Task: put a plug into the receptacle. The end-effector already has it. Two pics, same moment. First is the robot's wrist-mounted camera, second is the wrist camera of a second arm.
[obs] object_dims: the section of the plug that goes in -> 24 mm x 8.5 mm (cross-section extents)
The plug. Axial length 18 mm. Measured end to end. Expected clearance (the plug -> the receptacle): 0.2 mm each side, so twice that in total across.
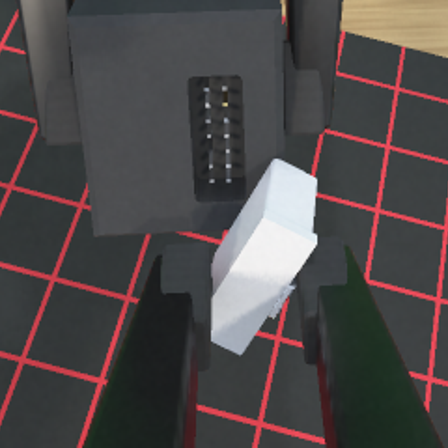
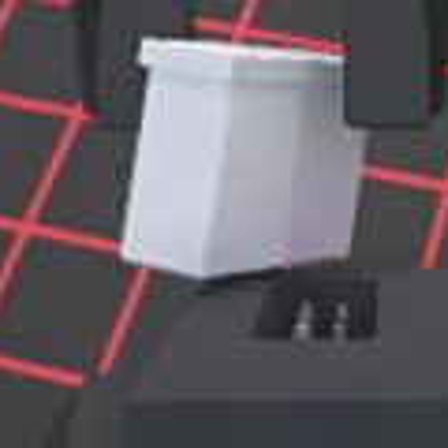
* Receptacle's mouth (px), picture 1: (217, 140)
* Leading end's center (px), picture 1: (264, 217)
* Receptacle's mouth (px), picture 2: (320, 306)
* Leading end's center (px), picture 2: (241, 257)
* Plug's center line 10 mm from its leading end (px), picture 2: (258, 142)
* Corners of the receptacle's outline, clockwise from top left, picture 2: (273, 279), (379, 278), (376, 339), (247, 340)
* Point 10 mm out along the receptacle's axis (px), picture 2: (320, 175)
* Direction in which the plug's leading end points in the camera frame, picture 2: [-0.14, 0.99, -0.09]
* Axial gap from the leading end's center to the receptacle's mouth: 1.4 mm
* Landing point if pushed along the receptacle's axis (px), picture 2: (241, 274)
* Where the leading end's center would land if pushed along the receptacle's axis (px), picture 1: (264, 212)
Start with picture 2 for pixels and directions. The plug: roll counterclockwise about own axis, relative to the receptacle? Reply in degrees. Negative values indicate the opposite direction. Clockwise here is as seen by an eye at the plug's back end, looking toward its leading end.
-28
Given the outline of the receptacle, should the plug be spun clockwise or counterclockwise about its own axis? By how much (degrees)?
28 degrees counterclockwise
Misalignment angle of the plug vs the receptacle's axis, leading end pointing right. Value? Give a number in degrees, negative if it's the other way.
-9
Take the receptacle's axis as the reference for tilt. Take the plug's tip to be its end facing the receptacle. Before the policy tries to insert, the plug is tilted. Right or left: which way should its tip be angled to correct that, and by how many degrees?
Right, 9 degrees
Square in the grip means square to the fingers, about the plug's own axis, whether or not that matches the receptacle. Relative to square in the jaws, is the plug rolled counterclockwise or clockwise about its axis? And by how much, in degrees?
28 degrees clockwise
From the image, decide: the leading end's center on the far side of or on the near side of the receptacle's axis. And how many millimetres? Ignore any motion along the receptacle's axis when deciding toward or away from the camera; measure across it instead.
15.5 mm to the far side
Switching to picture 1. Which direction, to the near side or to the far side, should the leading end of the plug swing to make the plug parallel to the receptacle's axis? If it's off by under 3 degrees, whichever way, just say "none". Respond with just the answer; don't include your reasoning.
none
